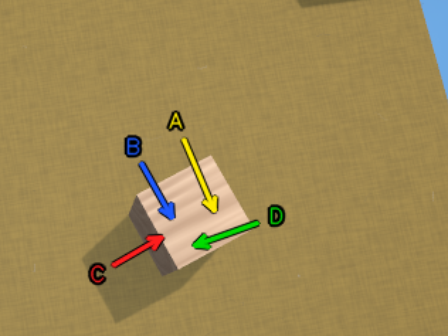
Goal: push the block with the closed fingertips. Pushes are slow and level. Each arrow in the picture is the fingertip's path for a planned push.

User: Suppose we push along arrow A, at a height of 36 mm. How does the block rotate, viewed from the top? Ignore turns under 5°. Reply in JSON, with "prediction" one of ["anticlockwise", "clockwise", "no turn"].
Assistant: {"prediction": "clockwise"}

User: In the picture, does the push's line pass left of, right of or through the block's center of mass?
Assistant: Right of it

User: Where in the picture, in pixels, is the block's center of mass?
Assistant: (184, 221)

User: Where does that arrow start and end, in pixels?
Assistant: From (184, 139) to (214, 210)
